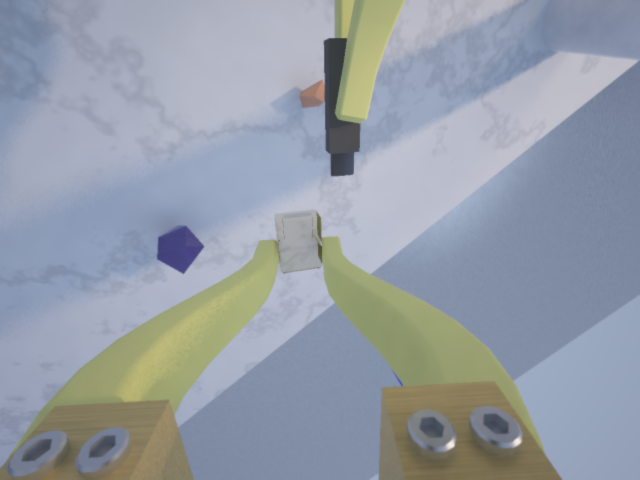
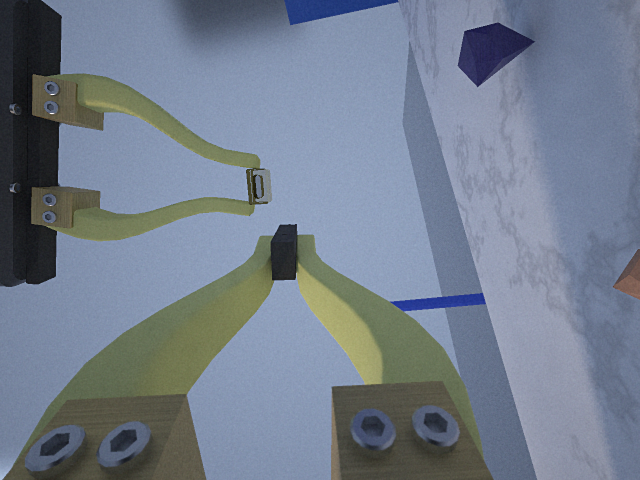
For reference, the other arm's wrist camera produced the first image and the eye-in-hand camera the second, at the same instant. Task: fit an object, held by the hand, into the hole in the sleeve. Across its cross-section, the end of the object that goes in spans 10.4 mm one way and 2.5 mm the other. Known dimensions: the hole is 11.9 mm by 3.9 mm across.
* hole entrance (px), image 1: (297, 215)
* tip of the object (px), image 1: (342, 175)
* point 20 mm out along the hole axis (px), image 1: (294, 164)
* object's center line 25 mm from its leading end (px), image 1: (342, 113)
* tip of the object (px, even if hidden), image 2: (289, 234)
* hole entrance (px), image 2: (256, 186)
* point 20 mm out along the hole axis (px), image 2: (250, 187)
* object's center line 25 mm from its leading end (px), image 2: (287, 245)
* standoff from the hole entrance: 0.010 m
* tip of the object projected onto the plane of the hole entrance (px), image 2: (290, 231)
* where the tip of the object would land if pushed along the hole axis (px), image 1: (342, 197)
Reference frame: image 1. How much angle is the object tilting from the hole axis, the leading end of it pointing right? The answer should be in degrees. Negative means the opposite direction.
0
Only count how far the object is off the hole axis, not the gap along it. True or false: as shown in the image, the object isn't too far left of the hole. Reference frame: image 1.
True
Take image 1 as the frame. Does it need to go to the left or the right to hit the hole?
left
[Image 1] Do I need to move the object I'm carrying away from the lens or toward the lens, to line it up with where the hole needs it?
I need to move it toward the lens.
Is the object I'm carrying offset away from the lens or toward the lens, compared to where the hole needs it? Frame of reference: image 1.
It's offset away from the lens.
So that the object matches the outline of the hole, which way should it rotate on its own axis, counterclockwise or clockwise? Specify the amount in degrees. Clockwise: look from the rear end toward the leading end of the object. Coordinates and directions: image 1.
counterclockwise, 2°
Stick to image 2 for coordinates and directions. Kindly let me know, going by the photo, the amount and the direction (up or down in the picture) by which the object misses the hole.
Down, 22 mm
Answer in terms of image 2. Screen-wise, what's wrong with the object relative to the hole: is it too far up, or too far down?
It's too far down on the screen.
